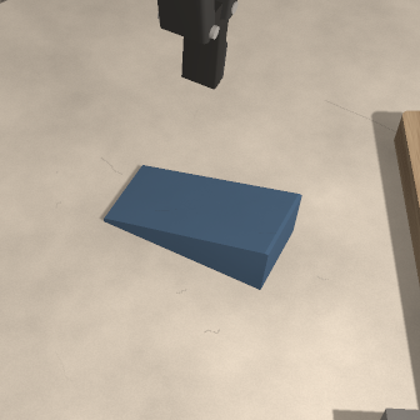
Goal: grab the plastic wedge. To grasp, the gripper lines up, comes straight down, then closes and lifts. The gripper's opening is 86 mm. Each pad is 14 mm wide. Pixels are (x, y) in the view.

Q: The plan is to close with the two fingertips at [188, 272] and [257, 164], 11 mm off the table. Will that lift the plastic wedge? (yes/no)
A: yes
